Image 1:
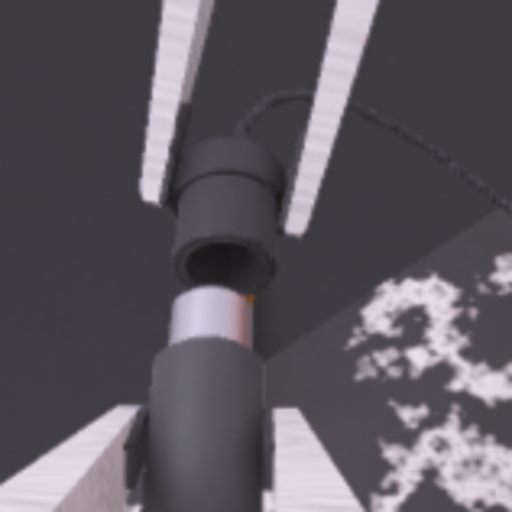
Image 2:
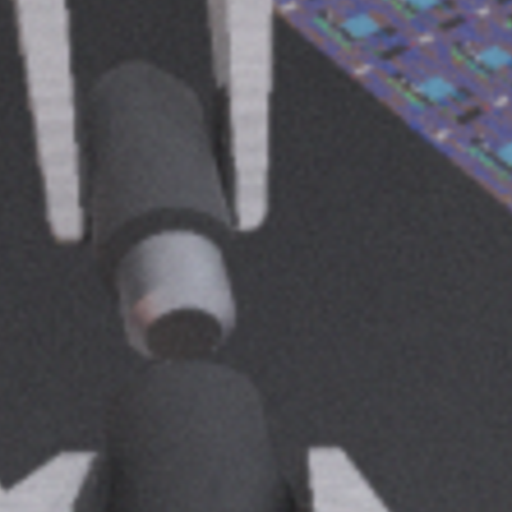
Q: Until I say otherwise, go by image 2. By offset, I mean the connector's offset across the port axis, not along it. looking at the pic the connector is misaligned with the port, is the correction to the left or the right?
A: to the left
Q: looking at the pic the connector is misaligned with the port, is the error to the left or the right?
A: to the right
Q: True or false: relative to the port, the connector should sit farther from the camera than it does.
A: True
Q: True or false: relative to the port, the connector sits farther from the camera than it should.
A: False
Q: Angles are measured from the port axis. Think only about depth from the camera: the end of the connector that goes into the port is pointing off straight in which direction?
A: Toward the camera
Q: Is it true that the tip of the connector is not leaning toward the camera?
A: No
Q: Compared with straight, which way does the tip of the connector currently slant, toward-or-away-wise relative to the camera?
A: Toward the camera
